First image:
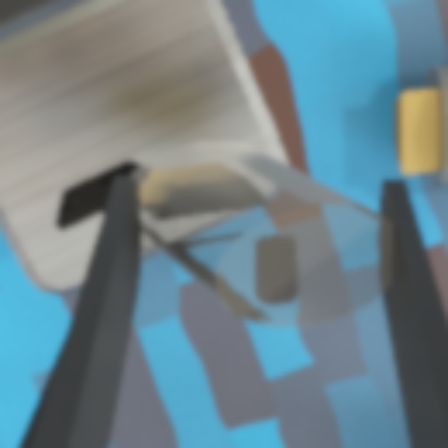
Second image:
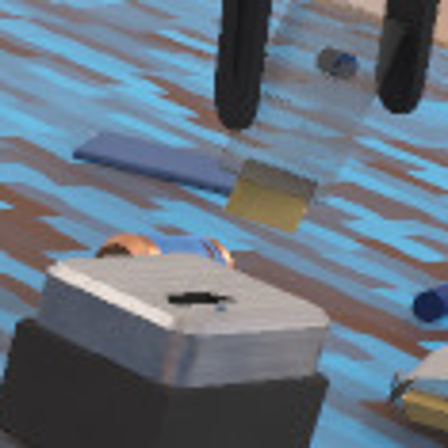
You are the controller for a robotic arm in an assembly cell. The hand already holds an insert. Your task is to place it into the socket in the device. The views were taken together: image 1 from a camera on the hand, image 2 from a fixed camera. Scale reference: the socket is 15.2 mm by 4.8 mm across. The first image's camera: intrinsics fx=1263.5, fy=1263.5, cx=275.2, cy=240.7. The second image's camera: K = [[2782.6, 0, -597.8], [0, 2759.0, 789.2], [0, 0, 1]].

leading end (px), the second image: (254, 221)
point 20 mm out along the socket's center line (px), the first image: (118, 244)
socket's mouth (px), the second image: (196, 298)
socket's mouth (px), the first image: (104, 191)
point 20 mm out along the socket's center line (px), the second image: (229, 182)

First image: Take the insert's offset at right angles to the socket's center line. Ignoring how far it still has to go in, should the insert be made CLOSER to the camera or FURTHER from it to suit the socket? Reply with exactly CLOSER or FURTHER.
FURTHER

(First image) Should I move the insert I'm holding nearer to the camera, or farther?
I should move it farther.
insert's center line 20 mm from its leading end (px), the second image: (306, 106)
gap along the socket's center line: 12.7 mm
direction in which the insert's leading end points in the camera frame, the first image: [-0.40, -0.27, 0.88]

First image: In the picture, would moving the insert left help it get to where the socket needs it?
Yes

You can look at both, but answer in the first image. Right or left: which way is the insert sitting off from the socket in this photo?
right
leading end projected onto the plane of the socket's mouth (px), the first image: (172, 150)
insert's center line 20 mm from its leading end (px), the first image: (246, 221)
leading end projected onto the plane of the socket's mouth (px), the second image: (233, 293)

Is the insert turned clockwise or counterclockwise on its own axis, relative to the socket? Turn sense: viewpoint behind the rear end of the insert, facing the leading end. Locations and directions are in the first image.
clockwise

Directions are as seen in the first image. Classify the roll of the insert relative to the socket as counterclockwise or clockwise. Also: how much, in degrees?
clockwise, 23°
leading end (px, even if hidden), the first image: (185, 179)

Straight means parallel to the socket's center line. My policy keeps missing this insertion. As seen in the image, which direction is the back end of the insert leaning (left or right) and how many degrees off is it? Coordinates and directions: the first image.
Right, 12 degrees
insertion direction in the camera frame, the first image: [-0.21, -0.35, 0.91]
